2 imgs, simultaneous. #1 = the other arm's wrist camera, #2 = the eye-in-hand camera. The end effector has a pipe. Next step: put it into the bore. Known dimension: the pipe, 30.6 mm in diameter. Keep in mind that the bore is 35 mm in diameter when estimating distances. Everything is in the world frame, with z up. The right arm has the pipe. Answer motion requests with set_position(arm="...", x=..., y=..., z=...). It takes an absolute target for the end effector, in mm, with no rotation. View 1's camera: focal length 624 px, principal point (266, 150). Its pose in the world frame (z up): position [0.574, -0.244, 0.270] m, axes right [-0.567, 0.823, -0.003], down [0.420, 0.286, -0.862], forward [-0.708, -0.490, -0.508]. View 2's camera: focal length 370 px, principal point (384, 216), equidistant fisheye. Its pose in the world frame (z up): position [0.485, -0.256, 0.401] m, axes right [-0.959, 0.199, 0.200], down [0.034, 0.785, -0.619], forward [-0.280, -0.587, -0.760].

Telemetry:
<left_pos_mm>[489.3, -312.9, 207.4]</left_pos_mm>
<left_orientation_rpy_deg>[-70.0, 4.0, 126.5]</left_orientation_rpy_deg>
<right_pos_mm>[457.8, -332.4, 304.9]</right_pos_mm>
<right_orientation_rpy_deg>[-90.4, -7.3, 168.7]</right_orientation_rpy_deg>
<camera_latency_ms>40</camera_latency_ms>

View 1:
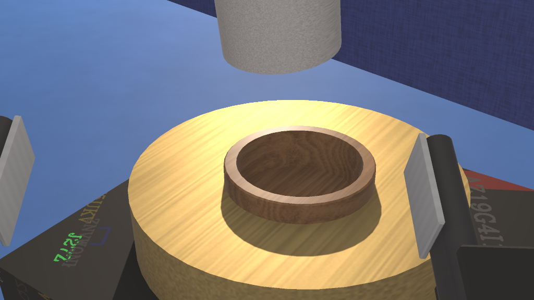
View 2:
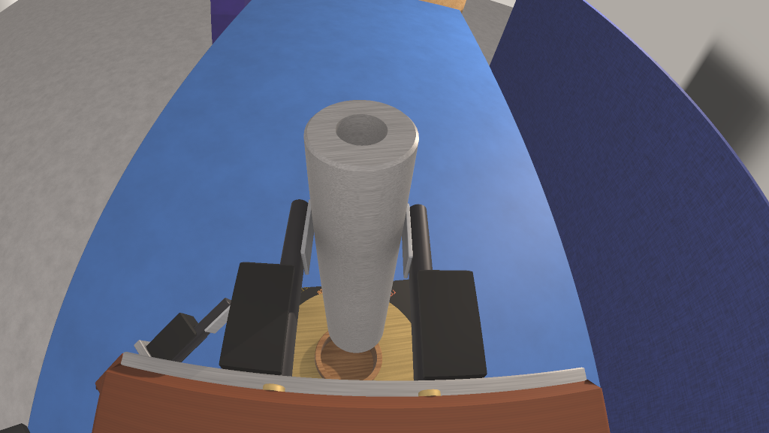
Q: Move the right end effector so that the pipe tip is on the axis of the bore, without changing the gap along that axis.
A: set_position(arm="right", x=459.0, y=-325.4, z=304.9)
